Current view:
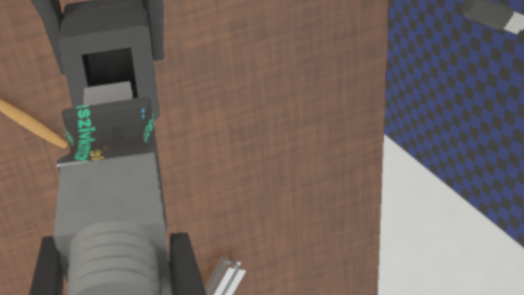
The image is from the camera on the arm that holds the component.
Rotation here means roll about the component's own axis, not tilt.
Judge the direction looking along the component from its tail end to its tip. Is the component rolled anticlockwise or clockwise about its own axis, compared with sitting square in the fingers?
Anticlockwise

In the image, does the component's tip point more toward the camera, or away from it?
Away

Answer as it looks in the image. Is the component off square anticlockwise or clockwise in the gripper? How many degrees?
7.5° anticlockwise
